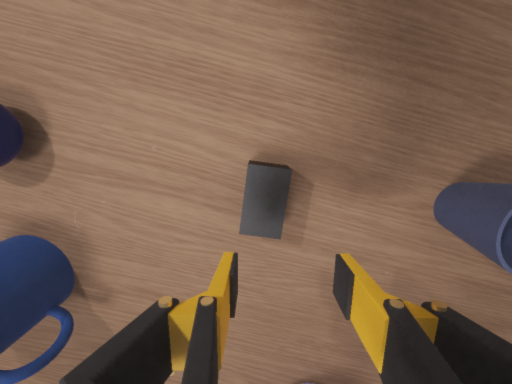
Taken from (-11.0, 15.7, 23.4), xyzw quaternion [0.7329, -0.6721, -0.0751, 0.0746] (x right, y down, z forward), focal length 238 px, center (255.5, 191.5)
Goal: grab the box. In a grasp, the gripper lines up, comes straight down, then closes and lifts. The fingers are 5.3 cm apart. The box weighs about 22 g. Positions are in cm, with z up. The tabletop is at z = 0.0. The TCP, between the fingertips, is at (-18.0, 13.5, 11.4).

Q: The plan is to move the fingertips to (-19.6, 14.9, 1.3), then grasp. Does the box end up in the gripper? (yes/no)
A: yes

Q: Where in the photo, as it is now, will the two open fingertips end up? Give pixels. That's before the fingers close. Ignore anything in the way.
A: (232, 230) and (286, 231)

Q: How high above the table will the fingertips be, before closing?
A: 1.3 cm

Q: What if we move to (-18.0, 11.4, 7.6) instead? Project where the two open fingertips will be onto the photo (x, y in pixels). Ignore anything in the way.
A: (272, 245) and (347, 246)

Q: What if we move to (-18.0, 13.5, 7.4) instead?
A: (242, 242) and (316, 243)

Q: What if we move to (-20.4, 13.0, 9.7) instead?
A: (245, 292) and (328, 293)

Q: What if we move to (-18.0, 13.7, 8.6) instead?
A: (239, 249) and (318, 250)

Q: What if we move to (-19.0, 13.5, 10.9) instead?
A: (238, 282) and (329, 283)

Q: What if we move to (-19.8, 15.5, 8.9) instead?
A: (210, 272) and (288, 273)

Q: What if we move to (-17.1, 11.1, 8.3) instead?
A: (278, 238) and (356, 239)

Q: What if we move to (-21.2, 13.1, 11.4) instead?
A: (242, 322) and (333, 323)
